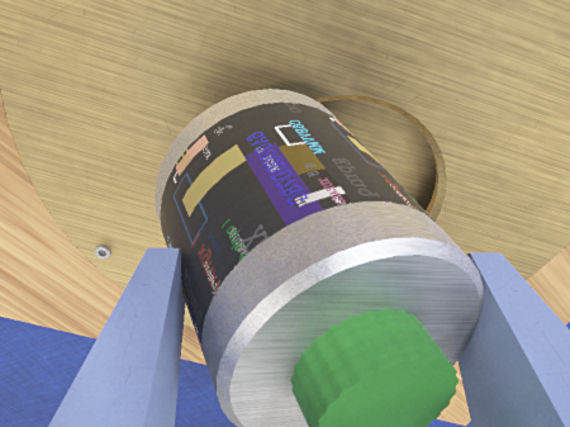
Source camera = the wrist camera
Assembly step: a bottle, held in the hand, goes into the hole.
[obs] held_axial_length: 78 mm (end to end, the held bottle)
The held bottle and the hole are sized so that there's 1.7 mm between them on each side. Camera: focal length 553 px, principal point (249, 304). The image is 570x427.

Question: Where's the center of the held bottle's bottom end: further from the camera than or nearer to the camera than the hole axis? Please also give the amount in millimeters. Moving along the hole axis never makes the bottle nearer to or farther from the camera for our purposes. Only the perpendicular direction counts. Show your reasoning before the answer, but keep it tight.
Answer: Leading end at (254, 187), hole at (337, 198)
Gap along the axis ≈ 11.7 mm
Pushed straight in, it lands at (256, 165)
Its miss has a component of 34.8 px nearer to the camera
Scale that way ≈ 2.99 px/mm
Offset = 34.8 / 2.99 = 11.6 mm
So: nearer, 11.6 mm
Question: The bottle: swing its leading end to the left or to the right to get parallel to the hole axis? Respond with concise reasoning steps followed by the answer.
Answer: Leading end at (254, 187)
50 mm back along its center line: (326, 308)
If it were straight, that would be at (241, 313)
The difference has a component of 84.5 px to the right
At about 4.76 px/mm, that's 84.5 / 4.76 = 17.8 mm
Its rear end leans asin(17.8 / 50) = 21° that way, so its leading end points to the left
So: right
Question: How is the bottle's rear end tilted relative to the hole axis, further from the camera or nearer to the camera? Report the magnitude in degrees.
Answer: further, 2°
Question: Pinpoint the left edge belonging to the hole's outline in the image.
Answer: (240, 200)
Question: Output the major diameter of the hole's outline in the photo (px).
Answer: 201 px
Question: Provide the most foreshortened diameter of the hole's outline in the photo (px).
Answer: 169 px
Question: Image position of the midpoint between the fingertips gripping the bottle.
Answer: (319, 276)
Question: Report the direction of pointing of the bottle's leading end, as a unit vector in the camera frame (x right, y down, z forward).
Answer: [-0.30, -0.66, 0.69]
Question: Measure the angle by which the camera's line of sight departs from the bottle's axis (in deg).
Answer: 36°
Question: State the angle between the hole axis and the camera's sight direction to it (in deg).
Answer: 32°
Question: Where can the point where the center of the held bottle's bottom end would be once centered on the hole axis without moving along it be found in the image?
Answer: (340, 220)
